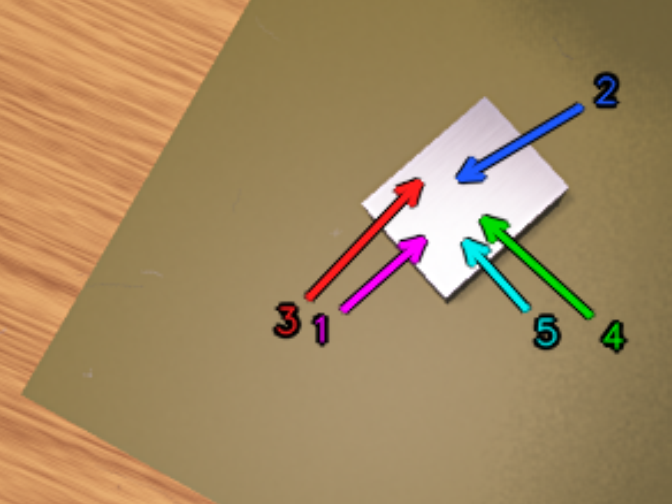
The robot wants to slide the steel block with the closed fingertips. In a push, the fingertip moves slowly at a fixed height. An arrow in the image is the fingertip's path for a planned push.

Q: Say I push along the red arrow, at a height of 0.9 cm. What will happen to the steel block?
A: It slides, and turns clockwise by about 40° (seen from above).
